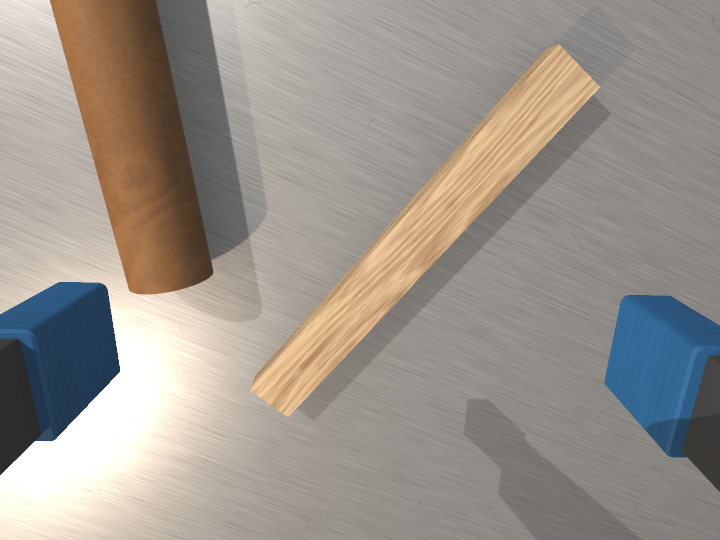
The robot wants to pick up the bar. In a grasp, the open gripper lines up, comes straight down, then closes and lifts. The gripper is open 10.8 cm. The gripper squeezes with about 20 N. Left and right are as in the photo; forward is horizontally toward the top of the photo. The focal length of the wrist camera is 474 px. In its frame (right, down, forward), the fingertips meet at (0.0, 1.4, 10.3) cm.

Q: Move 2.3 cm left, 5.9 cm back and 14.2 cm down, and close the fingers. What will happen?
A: It's held firmly, and lifts cleanly.

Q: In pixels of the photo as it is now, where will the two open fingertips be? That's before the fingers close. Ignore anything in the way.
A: (222, 315) and (421, 319)

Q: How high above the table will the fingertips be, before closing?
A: 0.6 cm
